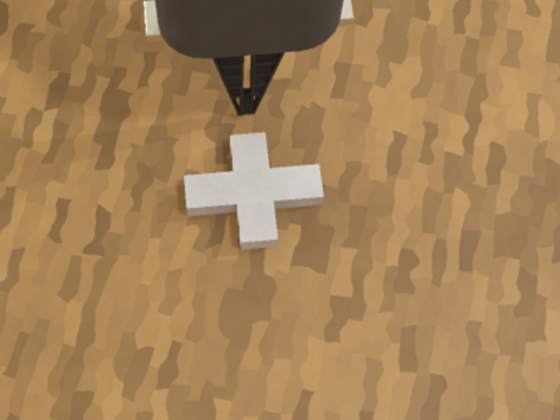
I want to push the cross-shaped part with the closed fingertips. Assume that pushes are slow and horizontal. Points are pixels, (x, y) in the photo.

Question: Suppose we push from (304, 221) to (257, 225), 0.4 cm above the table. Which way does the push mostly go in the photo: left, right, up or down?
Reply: left

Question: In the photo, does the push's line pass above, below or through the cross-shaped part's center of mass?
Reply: Below it

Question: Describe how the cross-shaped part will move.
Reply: It slides, and turns clockwise by about 20° (seen from above).
